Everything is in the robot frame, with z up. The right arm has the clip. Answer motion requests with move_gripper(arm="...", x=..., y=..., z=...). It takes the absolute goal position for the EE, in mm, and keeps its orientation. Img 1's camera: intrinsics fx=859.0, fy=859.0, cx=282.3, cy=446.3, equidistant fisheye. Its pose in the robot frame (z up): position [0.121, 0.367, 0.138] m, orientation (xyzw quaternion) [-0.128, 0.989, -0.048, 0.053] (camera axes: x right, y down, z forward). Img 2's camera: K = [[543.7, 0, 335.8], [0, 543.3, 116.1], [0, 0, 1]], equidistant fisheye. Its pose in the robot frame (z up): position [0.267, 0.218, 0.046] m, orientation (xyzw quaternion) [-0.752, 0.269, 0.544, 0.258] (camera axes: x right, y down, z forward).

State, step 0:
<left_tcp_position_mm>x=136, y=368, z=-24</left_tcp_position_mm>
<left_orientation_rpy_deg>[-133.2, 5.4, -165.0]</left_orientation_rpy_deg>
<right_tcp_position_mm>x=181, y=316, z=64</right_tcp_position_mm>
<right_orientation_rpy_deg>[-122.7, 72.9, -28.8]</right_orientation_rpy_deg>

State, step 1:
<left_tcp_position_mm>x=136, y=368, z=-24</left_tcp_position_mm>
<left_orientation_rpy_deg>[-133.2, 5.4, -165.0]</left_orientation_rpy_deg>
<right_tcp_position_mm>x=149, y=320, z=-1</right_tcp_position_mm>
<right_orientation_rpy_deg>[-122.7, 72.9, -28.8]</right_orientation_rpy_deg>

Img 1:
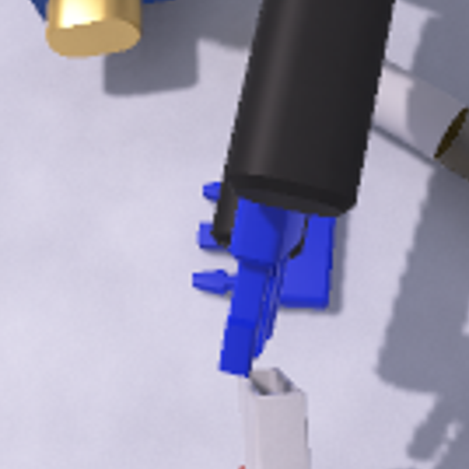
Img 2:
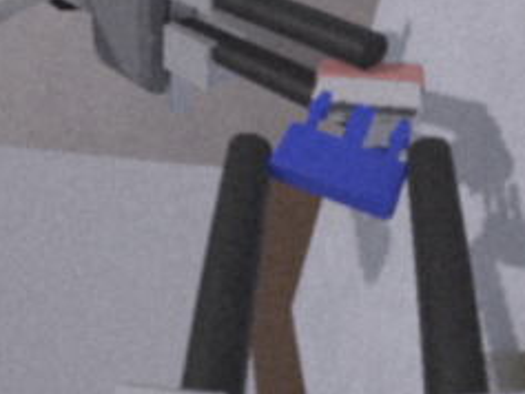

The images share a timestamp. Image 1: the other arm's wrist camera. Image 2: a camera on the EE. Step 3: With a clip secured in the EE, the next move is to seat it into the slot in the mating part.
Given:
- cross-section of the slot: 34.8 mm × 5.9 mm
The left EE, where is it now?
x=136, y=368, z=-24

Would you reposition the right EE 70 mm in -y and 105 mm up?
move_gripper(arm="right", x=149, y=250, z=104)

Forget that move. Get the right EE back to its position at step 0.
move_gripper(arm="right", x=181, y=316, z=64)
